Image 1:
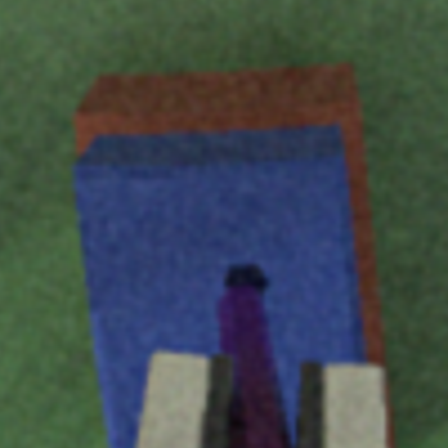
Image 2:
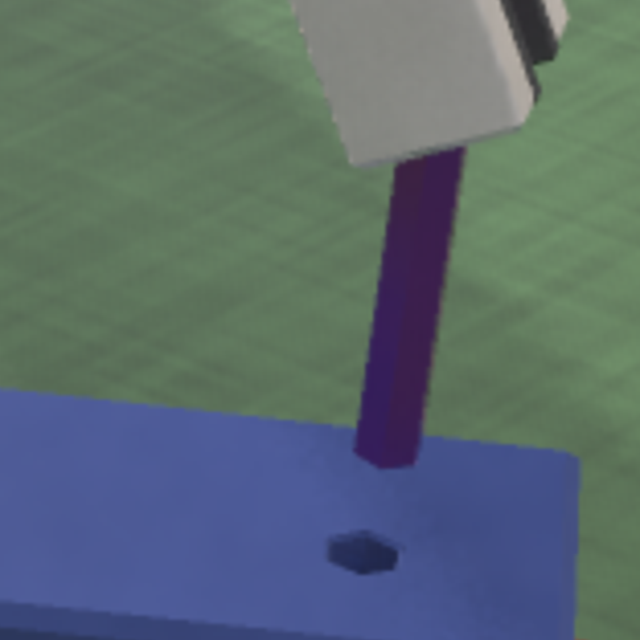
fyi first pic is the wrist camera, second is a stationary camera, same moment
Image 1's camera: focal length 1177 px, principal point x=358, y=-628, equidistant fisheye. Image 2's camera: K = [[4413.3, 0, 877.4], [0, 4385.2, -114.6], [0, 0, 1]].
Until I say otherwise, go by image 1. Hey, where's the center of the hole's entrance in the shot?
x=247, y=284
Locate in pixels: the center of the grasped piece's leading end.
x=240, y=303
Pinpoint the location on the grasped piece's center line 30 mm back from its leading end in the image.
x=254, y=406
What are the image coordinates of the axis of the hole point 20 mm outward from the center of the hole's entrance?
x=239, y=345
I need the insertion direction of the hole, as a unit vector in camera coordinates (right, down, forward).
[-0.05, 0.40, 0.92]
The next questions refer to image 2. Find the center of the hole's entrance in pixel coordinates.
x=364, y=552
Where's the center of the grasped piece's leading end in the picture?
x=387, y=452
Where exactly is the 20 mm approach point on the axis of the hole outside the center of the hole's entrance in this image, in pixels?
x=394, y=318
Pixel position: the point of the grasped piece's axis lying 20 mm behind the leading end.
x=421, y=226
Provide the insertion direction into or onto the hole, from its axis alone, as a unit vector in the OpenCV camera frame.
[-0.15, 0.91, 0.37]
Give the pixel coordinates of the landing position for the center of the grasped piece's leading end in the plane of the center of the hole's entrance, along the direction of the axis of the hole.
x=374, y=551
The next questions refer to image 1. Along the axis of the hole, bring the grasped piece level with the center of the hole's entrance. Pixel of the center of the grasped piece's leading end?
x=243, y=279
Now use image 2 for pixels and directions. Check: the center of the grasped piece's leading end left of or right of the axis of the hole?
Right
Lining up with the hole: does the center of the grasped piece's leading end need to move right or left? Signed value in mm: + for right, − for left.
-0.7
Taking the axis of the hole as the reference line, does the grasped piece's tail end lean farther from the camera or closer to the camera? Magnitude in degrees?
Closer, 5 degrees
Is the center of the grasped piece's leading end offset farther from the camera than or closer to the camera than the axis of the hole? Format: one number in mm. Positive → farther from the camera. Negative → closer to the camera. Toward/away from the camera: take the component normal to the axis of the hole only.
+0.3
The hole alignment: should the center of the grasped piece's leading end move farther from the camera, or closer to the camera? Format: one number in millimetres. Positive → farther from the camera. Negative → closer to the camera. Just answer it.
-0.3
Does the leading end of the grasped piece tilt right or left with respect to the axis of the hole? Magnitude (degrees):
Left, 1 degree
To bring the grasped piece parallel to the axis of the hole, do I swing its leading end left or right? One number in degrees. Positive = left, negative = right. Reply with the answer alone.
-1
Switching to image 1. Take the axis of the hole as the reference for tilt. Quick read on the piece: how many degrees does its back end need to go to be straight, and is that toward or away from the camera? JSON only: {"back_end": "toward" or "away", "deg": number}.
{"back_end": "away", "deg": 2}
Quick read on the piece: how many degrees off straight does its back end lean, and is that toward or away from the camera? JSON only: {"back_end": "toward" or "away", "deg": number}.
{"back_end": "toward", "deg": 2}
